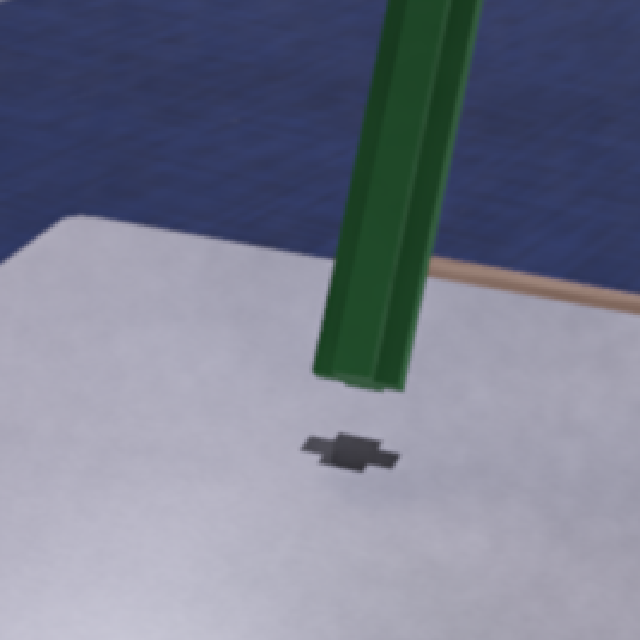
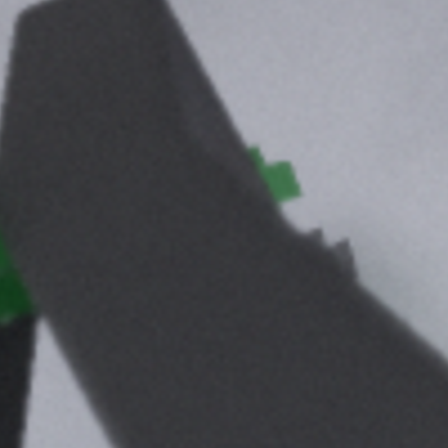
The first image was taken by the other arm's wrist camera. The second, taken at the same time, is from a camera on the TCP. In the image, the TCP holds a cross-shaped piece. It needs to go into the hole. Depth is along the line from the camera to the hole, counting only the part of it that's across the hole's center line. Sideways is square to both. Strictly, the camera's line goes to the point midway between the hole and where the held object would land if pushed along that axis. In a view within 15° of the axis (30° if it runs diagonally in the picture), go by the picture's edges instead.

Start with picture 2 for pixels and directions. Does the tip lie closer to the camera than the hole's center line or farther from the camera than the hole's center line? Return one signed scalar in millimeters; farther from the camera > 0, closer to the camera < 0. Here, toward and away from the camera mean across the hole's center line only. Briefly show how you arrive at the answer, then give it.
Picture 2: tip at x=256, y=193, hole at x=310, y=274
Picture 1: tip at x=357, y=382, hole at x=350, y=452
Let g be the gap along the axis, d the offset away from picture 2's camera, and s the offset to the right in picture 2
s ≈ 1.6 mm
In picture 2 it looks 7.8 mm out along the axis: 0.5 g + 0.87 d - 0.01 s = 7.8
In picture 1 it looks 5.7 mm out along the axis: 0.93 g - 0.35 d - 0.11 s = 5.7
Solving: g = 8.0 mm, d = 4.4 mm
=> 4.4
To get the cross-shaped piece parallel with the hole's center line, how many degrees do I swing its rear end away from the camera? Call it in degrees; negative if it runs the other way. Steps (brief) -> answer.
Tip at x=256, y=193
10 mm back along its center line: x=228, y=199
If it were straight, that would be at x=207, y=142
The difference has a component of 46.0 px closer to the camera
At about 10.7 px/mm, that's 46.0 / 10.7 = 4.3 mm
Its rear end leans asin(4.3 / 10) = 25° that way, so its tip points farther from the camera
=> 25
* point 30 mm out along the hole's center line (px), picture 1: x=399, y=104
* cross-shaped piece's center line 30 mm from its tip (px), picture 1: x=430, y=27
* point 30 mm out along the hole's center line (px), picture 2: x=159, y=124
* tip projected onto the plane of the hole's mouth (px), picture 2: x=292, y=229
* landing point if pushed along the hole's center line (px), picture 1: x=344, y=472
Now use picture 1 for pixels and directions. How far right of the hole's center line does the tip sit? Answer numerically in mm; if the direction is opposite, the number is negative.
-0.2
